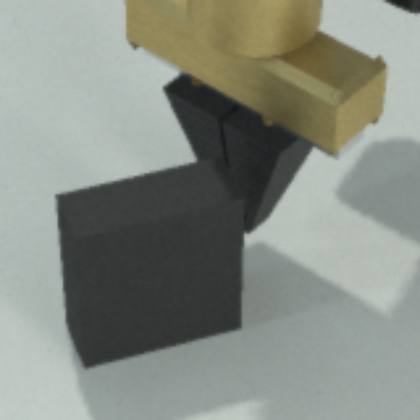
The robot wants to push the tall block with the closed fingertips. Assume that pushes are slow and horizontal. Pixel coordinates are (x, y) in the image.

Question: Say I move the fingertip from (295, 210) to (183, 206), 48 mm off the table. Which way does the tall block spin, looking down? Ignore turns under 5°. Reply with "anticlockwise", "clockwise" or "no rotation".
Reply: anticlockwise
